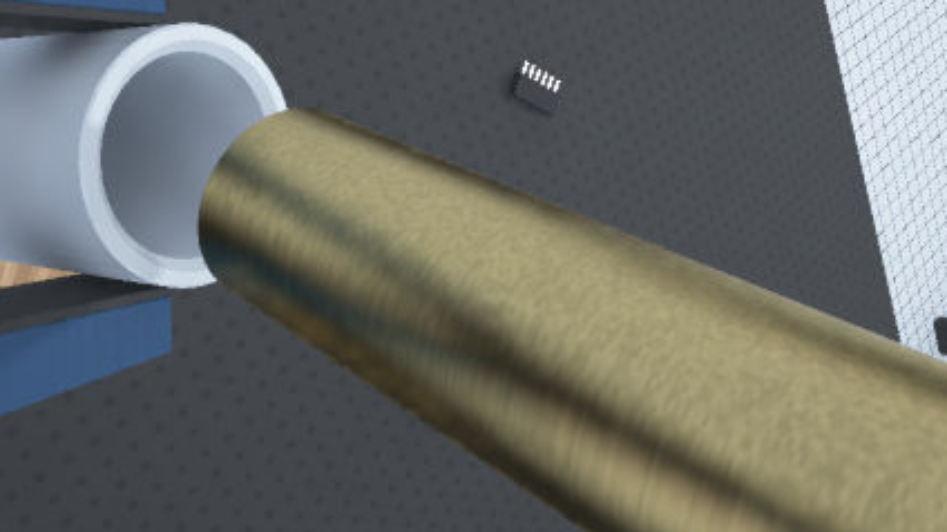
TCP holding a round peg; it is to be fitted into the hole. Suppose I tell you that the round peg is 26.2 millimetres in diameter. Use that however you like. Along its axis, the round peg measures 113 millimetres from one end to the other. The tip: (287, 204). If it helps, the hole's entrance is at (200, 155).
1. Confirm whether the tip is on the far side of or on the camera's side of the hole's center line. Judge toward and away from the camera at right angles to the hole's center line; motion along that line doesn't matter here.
camera's side

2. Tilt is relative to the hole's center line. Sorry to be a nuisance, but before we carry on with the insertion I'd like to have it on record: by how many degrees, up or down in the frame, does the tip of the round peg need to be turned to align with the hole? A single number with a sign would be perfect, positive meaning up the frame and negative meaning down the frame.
-16°

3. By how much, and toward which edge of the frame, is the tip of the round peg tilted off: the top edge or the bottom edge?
16° toward the top edge

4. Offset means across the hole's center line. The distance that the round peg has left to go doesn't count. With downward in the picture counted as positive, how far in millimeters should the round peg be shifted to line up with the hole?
-6 mm

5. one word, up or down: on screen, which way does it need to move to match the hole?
up

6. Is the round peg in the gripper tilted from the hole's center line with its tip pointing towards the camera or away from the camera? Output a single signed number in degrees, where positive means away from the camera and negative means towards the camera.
+6

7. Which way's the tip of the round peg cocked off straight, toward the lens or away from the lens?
Away

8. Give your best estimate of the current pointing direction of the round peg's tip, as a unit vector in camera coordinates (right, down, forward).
[-0.73, -0.26, 0.63]

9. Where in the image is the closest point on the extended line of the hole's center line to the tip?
(302, 158)

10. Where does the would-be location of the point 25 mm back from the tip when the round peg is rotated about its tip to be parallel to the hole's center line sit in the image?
(443, 215)

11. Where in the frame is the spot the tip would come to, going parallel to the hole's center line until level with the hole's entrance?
(184, 196)
